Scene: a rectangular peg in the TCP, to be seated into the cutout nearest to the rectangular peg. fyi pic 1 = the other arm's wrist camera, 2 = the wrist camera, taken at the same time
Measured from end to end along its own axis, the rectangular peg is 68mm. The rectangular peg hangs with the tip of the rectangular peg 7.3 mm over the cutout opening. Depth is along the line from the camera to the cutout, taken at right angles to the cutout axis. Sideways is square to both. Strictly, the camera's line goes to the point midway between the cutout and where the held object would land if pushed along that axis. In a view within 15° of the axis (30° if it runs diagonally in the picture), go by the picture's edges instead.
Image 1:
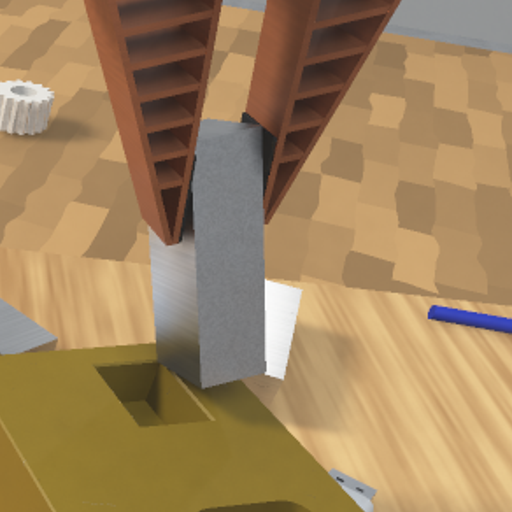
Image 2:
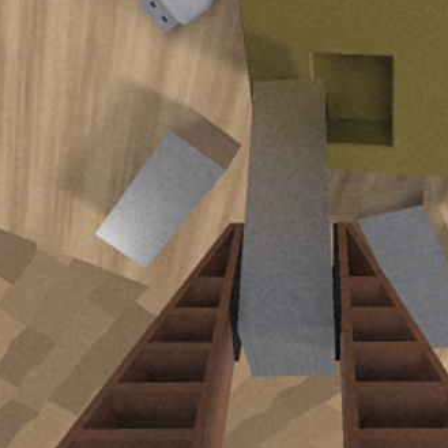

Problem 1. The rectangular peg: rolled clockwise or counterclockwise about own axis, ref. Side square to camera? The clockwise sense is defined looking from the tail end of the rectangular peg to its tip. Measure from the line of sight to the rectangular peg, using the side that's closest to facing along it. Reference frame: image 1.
Counterclockwise
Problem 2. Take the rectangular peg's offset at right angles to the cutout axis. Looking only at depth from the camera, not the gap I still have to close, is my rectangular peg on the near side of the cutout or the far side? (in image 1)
It's on the far side.
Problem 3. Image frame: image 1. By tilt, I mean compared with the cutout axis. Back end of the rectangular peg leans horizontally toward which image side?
Left
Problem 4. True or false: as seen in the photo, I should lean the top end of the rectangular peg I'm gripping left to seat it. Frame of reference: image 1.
False
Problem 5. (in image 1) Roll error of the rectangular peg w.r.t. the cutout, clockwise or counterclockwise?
Clockwise
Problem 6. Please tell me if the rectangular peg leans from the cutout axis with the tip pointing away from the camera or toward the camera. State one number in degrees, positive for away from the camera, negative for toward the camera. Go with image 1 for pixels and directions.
-7.0
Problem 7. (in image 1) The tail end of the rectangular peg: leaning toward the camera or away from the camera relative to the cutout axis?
Away
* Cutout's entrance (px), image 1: (151, 391)
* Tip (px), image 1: (209, 366)
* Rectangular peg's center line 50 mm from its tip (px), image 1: (202, 198)
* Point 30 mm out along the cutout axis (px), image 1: (186, 305)
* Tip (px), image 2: (292, 112)
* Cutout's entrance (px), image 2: (352, 102)
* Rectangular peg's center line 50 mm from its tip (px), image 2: (291, 273)
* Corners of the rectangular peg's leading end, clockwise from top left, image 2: (253, 81), (324, 78), (326, 139), (263, 142)
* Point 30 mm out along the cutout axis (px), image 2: (332, 157)
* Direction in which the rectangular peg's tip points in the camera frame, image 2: [-0.02, -0.75, 0.67]
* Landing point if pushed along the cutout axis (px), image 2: (298, 100)
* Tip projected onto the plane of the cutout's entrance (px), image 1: (200, 386)
